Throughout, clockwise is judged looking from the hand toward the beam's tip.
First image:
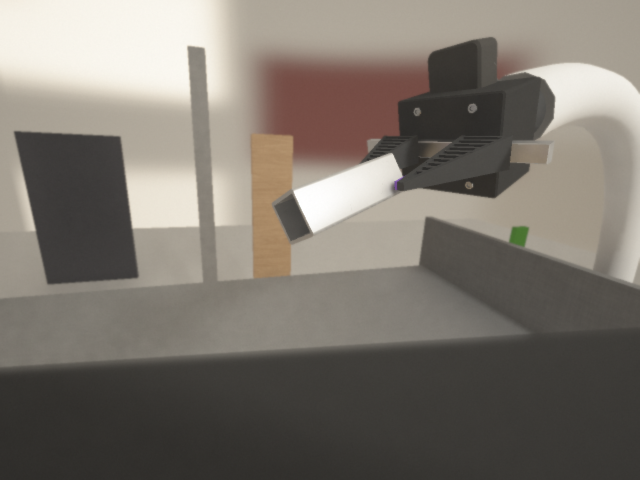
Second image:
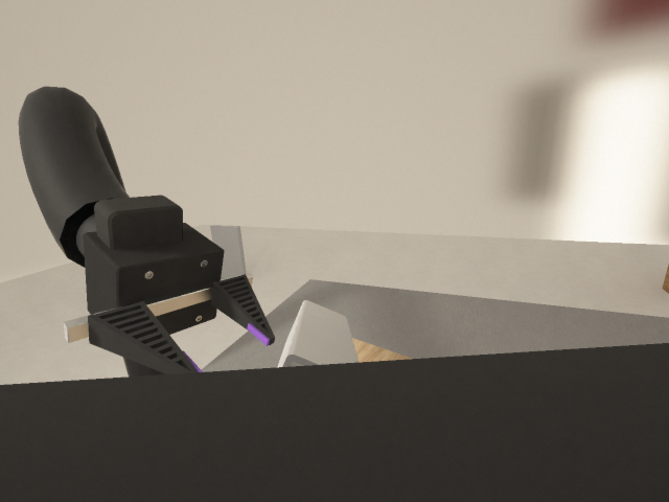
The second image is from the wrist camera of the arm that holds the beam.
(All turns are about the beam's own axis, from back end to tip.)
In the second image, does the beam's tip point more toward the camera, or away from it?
away

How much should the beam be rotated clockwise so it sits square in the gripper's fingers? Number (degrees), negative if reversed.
-27
